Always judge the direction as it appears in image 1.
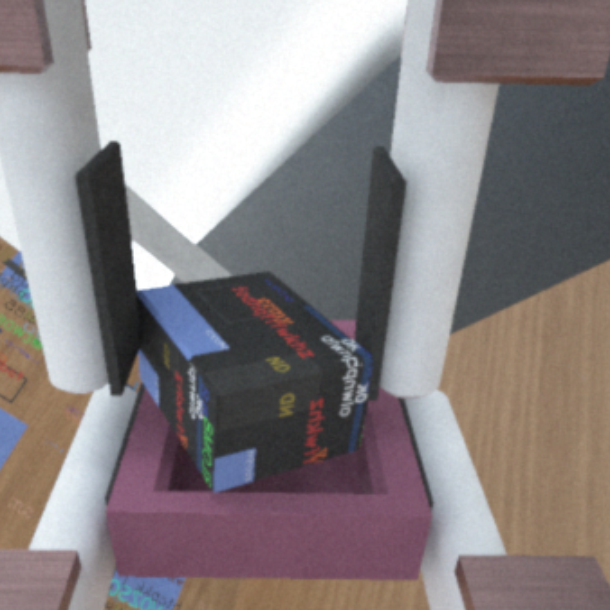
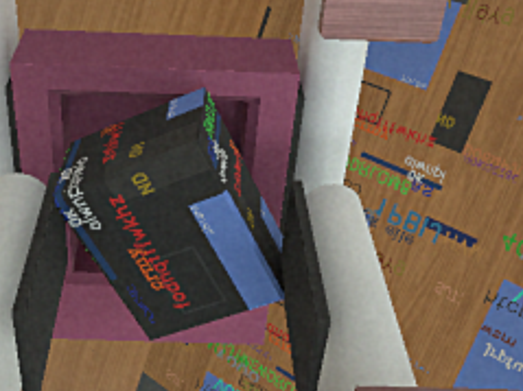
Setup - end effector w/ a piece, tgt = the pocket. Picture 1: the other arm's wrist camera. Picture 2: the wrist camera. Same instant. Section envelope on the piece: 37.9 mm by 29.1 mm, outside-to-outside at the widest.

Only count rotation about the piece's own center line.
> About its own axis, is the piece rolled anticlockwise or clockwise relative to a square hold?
anticlockwise

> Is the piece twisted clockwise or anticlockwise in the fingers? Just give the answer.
anticlockwise
